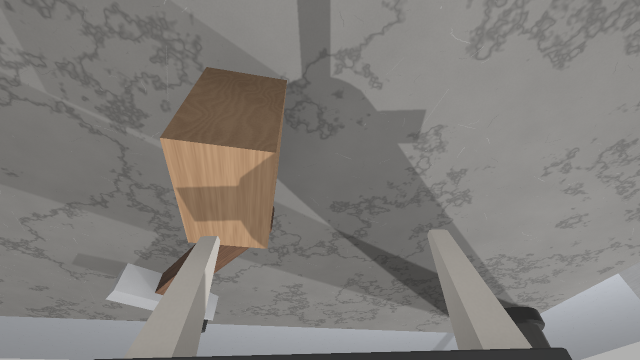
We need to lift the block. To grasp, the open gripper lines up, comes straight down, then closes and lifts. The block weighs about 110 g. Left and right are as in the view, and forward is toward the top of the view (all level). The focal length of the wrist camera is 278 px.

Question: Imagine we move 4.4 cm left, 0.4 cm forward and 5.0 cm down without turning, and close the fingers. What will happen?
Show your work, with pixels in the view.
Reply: Open fingertips: (156, 153) and (318, 148)
Their height above the table: 3.4 cm
Way in: clear.
The fingers overlap it by 2.9 cm from their tips.
Width at the pads: 4.5 cm
Once gripped, the pads press on it about 10° from head-on.
Weight: about 110 g
Center of mass: (237, 160), 0.9 cm horizontally from the middle of where it's gripped
The pads can hold that.
Answer: It's held firmly, and lifts cleanly.

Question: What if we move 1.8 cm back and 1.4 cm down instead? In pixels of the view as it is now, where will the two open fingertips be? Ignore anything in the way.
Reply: (235, 235) and (409, 230)

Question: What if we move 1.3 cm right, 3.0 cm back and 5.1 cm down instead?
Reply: (272, 193) and (411, 189)
